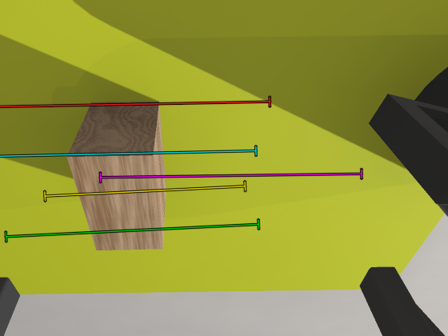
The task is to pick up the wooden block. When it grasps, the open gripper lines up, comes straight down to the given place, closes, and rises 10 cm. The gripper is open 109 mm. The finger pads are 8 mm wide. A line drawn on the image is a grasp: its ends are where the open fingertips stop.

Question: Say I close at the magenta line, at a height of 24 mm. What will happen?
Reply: A finger hits the wooden block on the way in.
